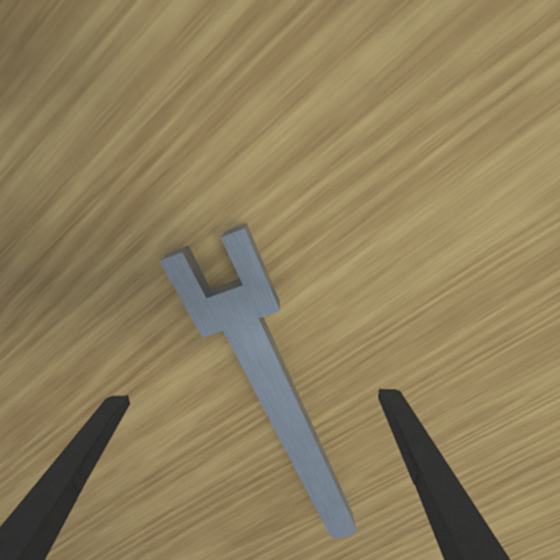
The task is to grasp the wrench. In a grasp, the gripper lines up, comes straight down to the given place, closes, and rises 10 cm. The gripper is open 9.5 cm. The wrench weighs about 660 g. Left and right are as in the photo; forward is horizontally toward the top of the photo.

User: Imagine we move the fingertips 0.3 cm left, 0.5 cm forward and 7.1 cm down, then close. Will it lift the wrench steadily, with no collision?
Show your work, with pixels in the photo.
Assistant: Open fingertips: (174, 303) and (337, 300)
Their height above the table: 0.5 cm
Way in: clear.
The fingers overlap it by 0.8 cm from their tips.
Width at the pads: 5.0 cm
Once gripped, the pads press on it about 10° from head-on.
Weight: about 660 g
Center of mass: (282, 403), 7.9 cm horizontally from the middle of where it's gripped
That's more twist than the pads can resist.
Answer: No
